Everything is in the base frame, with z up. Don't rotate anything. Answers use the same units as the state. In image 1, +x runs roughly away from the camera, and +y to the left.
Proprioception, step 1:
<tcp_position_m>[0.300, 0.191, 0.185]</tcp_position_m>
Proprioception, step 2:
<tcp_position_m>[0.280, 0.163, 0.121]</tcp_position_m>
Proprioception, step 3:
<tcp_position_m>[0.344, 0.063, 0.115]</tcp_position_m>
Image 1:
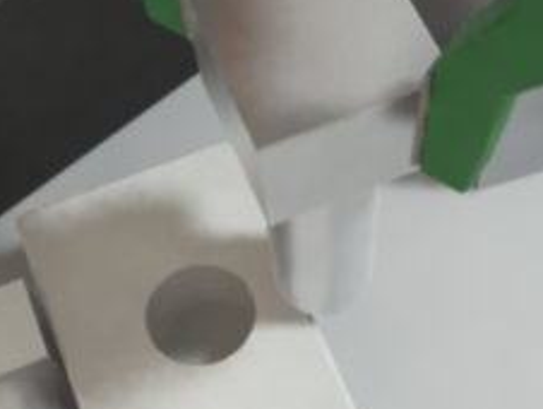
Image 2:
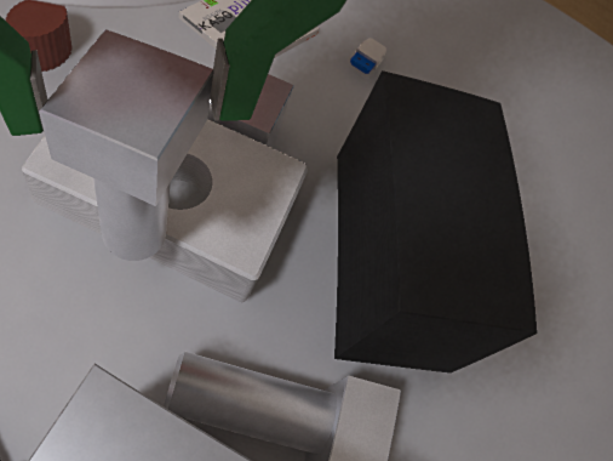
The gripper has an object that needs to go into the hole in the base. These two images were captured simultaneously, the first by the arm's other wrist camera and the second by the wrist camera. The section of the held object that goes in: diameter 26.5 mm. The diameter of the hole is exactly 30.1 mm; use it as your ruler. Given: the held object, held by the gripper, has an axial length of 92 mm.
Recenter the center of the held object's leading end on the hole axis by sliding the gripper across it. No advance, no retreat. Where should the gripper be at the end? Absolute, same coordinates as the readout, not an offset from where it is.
[0.336, 0.097, 0.115]
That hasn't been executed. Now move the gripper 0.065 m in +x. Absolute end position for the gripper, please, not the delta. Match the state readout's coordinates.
[0.409, 0.063, 0.115]
